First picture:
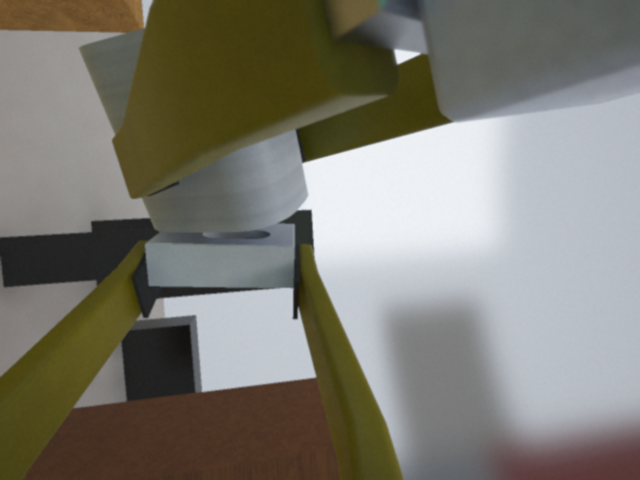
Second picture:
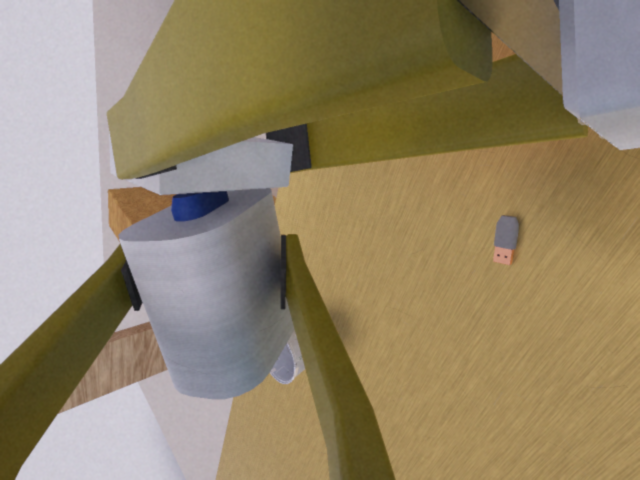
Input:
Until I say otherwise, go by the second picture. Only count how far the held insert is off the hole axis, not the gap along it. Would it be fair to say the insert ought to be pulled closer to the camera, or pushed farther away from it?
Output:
pulled
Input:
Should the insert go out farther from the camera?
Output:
No
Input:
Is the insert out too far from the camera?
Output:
Yes
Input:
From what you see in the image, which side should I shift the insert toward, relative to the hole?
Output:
The right
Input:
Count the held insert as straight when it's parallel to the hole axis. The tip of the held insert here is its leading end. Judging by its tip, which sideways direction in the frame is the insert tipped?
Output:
Left
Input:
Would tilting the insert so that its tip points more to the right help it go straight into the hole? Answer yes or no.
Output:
yes
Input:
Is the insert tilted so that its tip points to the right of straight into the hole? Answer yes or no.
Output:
no
